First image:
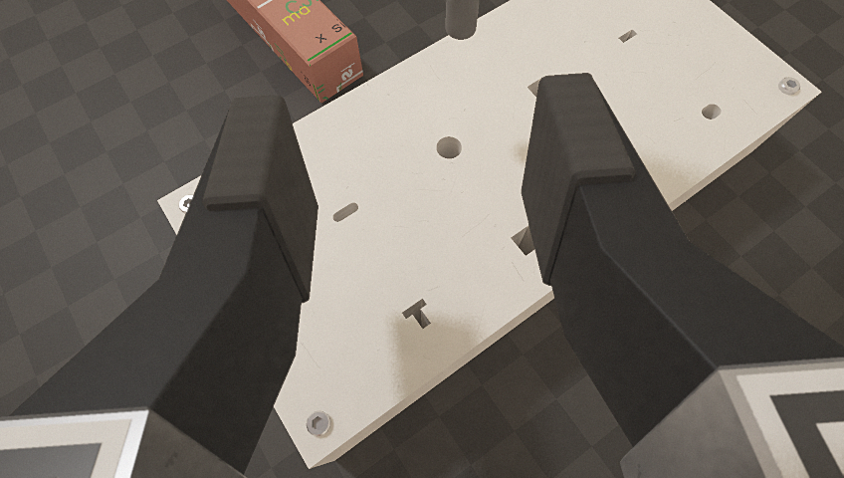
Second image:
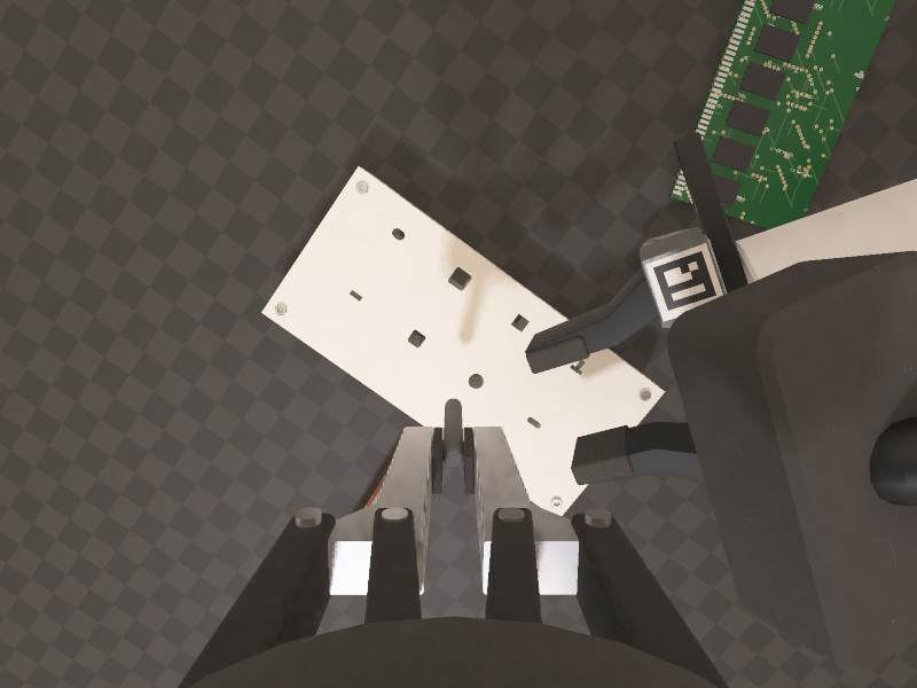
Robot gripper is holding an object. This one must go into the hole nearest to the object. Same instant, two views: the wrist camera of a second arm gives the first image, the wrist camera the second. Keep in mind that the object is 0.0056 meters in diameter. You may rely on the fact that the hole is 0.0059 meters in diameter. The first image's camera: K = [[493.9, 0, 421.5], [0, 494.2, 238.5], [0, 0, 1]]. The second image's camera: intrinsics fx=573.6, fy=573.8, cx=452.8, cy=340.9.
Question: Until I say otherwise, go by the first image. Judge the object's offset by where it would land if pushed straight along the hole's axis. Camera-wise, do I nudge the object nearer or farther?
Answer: nearer
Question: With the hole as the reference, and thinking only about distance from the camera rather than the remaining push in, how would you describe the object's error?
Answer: Further from the camera than the target
